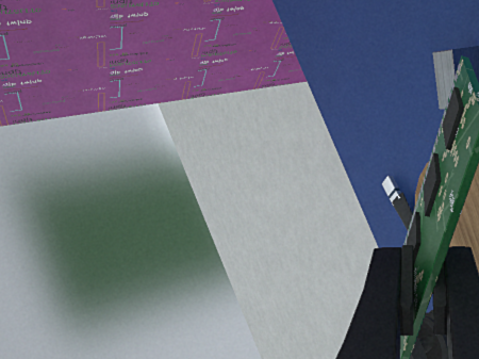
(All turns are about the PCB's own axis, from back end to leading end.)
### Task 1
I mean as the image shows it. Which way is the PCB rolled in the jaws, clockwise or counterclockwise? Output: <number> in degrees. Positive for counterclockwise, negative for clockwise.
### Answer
-16.4

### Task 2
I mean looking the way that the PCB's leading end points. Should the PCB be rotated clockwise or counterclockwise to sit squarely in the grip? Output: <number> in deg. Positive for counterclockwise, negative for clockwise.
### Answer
16.4

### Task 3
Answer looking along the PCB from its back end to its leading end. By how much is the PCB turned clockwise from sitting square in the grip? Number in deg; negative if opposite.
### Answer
16.4
